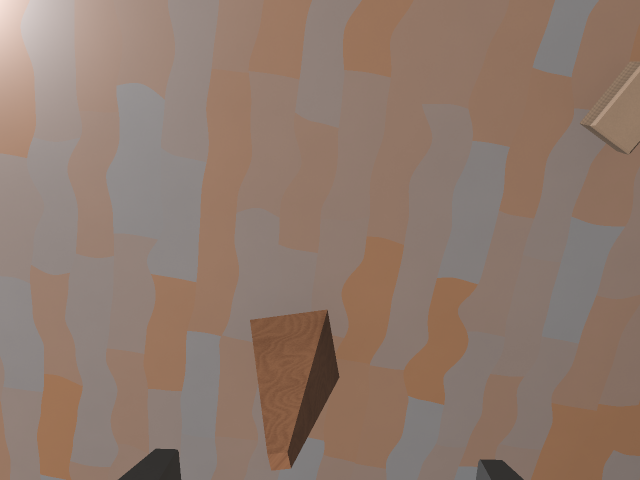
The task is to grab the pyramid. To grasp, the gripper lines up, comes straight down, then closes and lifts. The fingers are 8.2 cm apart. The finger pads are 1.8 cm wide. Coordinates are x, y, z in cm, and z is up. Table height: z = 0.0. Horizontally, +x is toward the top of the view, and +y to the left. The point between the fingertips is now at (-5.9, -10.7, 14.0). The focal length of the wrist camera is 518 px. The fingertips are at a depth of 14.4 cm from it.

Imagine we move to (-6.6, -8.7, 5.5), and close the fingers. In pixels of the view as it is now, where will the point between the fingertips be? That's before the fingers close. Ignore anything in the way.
(286, 342)

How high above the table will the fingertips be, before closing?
5.5 cm

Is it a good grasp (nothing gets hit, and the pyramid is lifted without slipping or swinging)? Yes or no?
No
